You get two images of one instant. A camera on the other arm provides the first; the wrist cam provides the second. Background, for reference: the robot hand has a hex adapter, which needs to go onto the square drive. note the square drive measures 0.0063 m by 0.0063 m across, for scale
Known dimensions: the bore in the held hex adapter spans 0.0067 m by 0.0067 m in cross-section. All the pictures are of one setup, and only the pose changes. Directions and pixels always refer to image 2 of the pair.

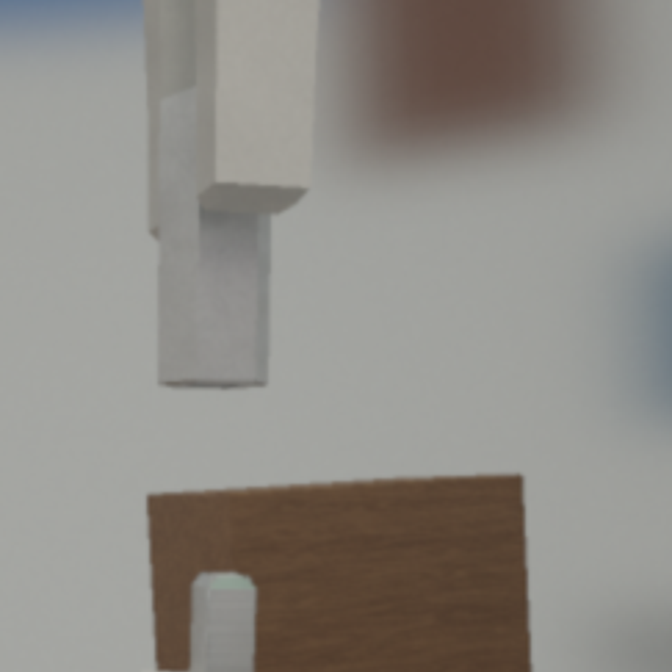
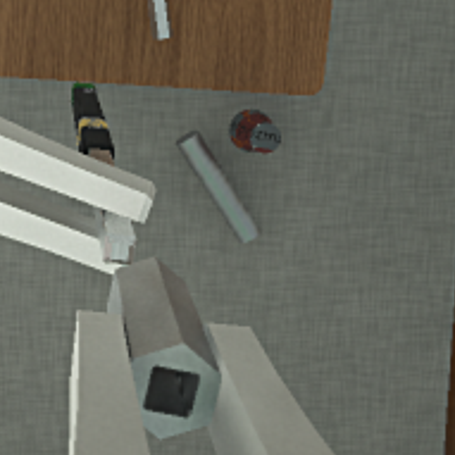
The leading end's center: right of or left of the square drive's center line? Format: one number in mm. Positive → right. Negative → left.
2.8

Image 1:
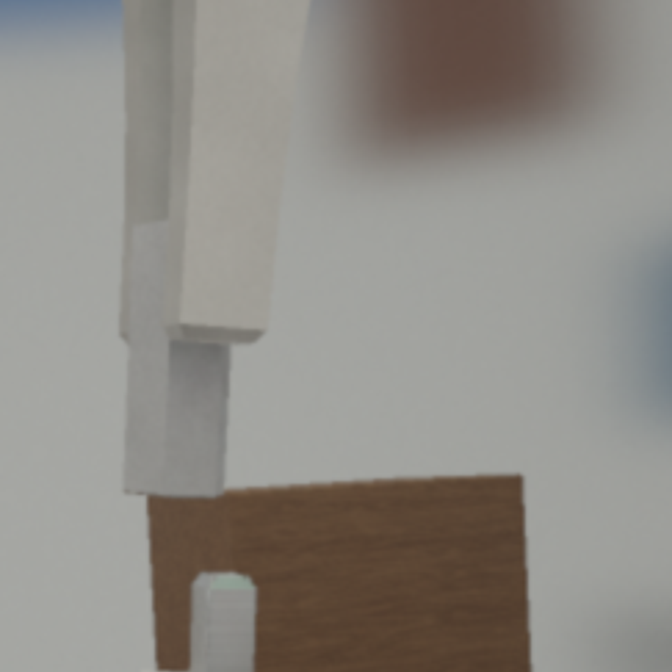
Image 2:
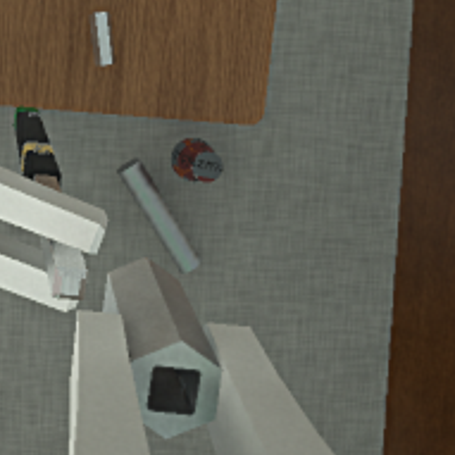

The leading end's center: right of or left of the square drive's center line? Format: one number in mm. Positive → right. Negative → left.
11.5

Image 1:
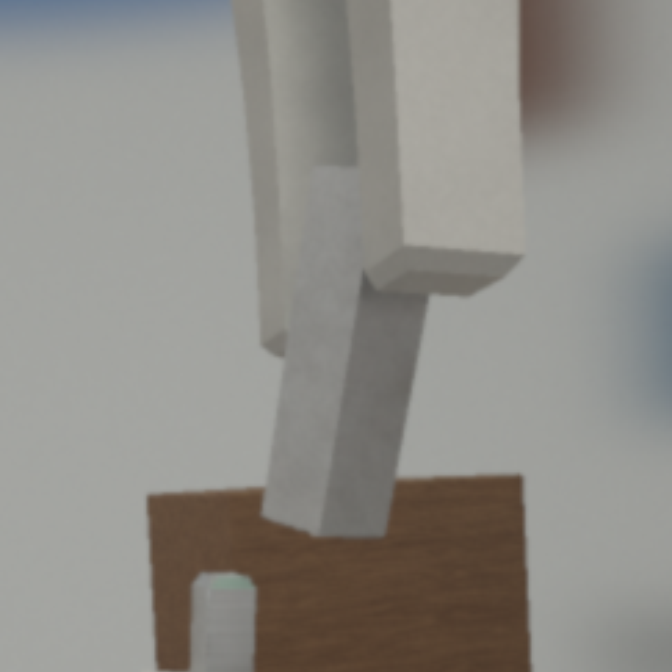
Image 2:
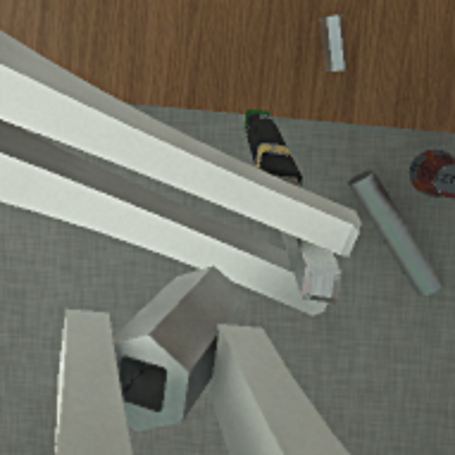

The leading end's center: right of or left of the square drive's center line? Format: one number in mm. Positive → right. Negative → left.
-19.9

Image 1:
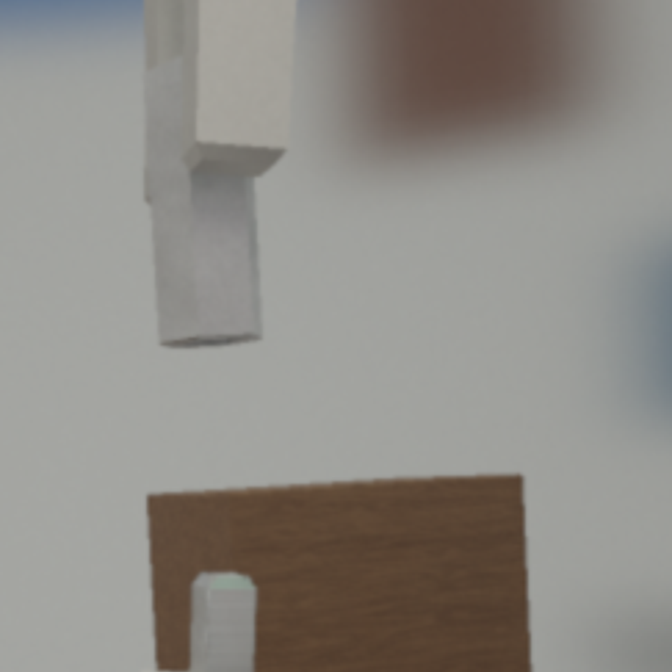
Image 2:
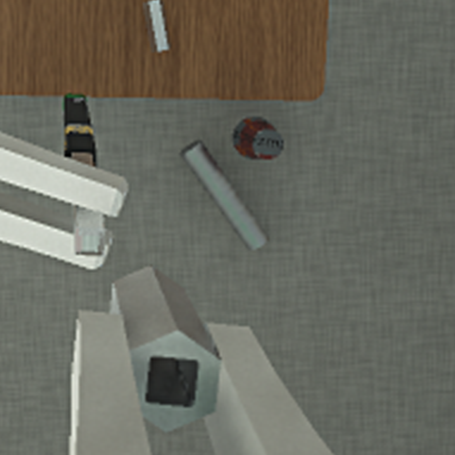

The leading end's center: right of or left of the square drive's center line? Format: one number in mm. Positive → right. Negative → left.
8.6

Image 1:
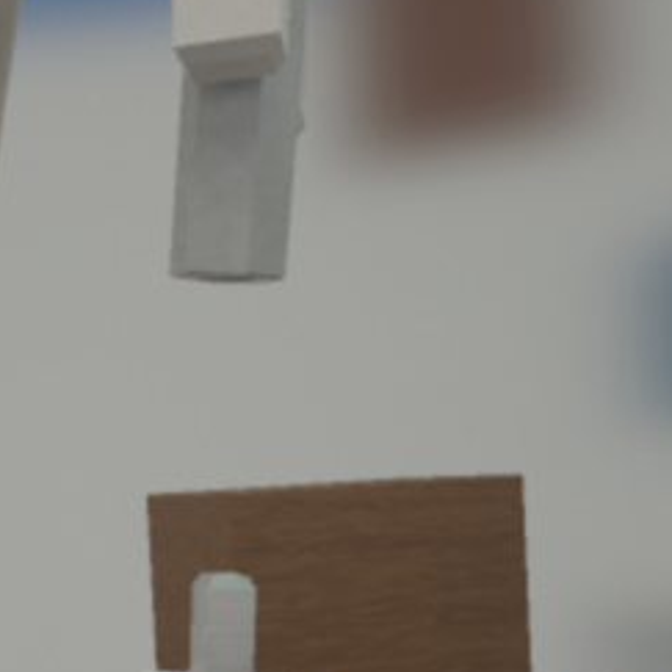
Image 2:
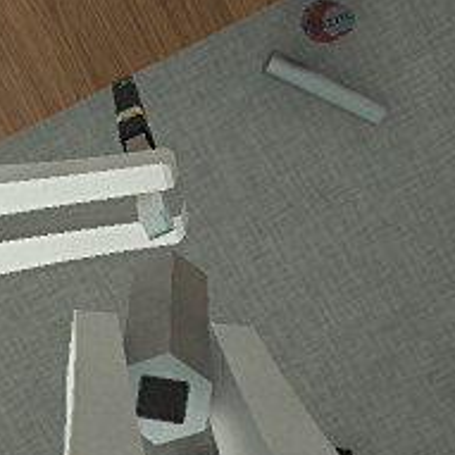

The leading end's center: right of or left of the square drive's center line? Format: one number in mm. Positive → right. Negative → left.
-0.8

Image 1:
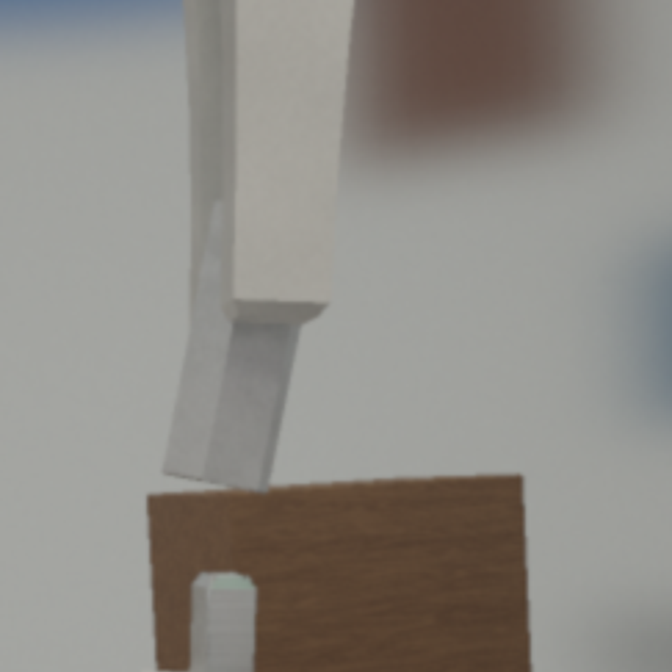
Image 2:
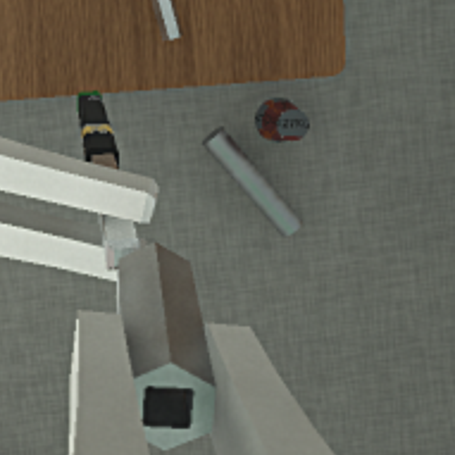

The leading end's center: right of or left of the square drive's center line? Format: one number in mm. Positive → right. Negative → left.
4.3
